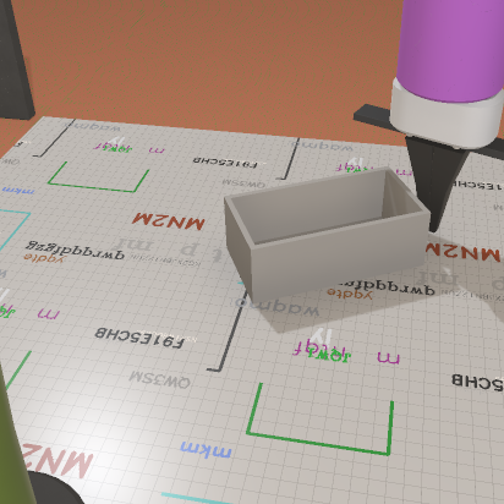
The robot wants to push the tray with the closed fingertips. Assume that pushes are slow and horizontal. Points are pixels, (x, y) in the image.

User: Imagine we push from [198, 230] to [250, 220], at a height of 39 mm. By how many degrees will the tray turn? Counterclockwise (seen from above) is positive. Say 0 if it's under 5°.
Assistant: 0
